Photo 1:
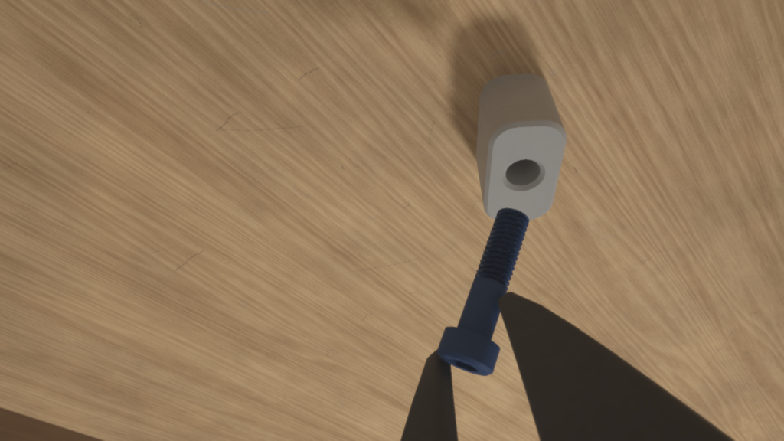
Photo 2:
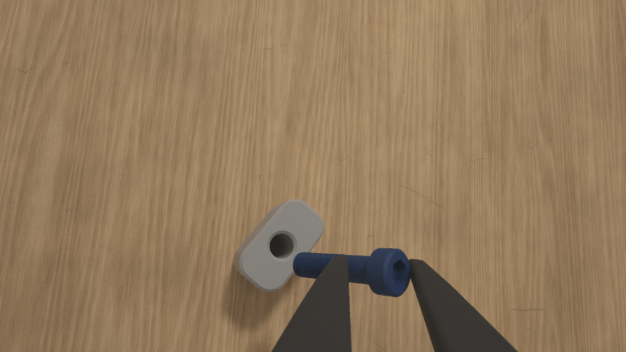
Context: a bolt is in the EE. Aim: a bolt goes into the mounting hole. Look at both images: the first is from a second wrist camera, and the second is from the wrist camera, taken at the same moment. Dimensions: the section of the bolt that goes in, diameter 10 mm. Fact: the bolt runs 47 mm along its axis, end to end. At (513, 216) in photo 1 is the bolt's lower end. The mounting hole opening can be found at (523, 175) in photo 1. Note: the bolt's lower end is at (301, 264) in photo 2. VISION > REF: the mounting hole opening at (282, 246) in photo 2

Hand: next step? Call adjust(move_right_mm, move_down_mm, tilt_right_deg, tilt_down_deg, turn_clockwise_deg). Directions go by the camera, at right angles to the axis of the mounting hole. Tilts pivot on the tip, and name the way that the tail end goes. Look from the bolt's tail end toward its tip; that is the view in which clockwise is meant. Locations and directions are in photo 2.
adjust(-3.1, -7.0, -29, -1, 0)
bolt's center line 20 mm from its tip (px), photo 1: (493, 275)
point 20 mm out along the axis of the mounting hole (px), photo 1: (534, 218)
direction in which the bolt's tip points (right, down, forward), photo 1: [0.38, -0.85, 0.38]
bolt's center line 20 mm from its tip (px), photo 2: (338, 267)
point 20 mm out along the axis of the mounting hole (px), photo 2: (292, 246)
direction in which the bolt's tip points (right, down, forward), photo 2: [-0.71, 0.10, 0.70]
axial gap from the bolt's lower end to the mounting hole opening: 22.1 mm
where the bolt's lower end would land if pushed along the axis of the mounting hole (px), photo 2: (288, 261)
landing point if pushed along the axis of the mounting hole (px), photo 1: (503, 168)

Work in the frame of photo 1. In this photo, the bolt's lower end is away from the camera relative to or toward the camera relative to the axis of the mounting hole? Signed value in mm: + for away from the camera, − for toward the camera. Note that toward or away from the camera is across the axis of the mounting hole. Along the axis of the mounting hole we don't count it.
-5.1

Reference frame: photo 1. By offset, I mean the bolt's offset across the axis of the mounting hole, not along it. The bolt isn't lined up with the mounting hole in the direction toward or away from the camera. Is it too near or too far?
Too near
